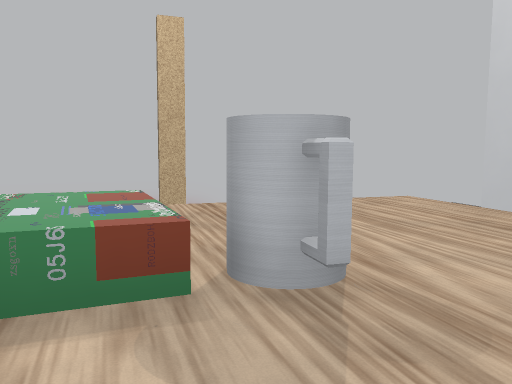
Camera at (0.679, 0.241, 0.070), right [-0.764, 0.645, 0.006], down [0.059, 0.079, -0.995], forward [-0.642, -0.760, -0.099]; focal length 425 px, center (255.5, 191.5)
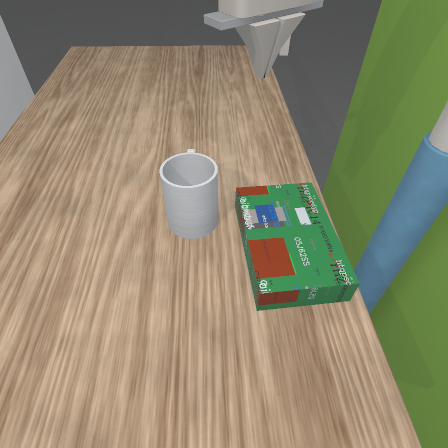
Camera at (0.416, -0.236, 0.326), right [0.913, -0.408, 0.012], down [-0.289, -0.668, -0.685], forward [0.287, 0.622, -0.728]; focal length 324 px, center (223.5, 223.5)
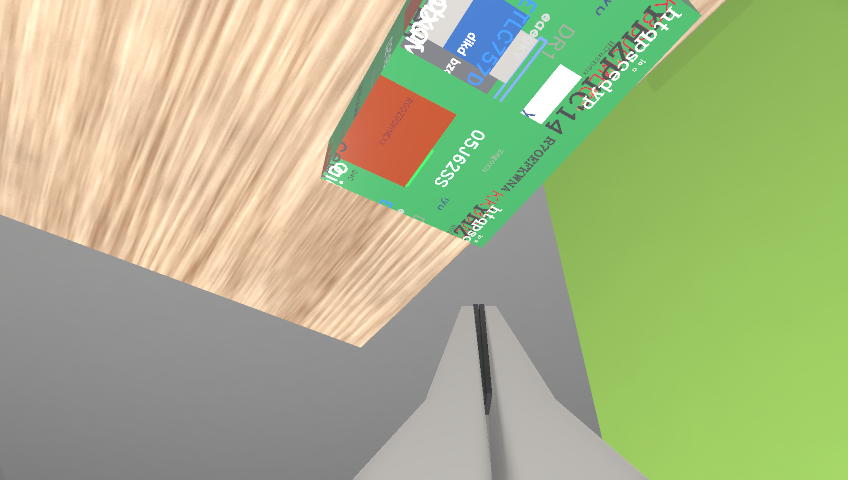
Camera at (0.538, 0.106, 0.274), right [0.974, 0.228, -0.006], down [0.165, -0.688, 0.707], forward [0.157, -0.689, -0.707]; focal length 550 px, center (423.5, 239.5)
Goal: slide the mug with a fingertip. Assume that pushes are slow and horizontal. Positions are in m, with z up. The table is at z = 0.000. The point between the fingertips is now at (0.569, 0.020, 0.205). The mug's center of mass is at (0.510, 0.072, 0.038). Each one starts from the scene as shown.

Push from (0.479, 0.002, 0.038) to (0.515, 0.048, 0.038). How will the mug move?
It slides, and turns counterclockwise by about 40° (seen from above).

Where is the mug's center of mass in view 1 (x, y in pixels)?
(290, 206)

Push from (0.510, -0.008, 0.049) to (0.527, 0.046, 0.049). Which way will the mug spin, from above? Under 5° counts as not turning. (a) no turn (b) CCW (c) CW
b

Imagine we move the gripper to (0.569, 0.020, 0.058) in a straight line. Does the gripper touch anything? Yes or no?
No

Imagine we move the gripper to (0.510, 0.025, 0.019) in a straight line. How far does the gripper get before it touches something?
About 0.148 m

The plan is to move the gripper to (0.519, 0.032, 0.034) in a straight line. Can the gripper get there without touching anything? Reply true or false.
false

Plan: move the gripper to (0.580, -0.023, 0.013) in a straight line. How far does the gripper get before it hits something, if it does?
About 0.173 m
